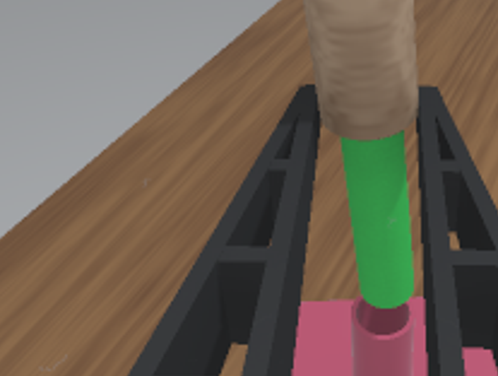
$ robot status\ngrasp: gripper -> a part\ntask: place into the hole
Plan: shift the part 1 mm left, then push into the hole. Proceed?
No. Tilt the part's top 4° right, pivoting on its tip. Then make that move, and slide it straight in.
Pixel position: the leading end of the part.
x=387, y=286
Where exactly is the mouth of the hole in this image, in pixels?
x=382, y=312
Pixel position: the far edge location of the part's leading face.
x=387, y=265
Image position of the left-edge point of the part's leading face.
x=360, y=287
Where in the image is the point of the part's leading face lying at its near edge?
x=386, y=308
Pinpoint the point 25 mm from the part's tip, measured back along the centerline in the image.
x=379, y=209
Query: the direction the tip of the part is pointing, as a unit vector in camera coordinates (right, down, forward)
[0.08, 0.83, 0.55]
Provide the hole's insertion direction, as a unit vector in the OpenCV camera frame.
[0.01, 0.84, 0.54]
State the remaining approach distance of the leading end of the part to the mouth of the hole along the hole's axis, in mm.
9 mm
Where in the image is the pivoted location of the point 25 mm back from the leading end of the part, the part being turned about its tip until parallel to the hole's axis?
x=388, y=208
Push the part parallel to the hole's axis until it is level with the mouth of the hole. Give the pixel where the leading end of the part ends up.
x=386, y=312
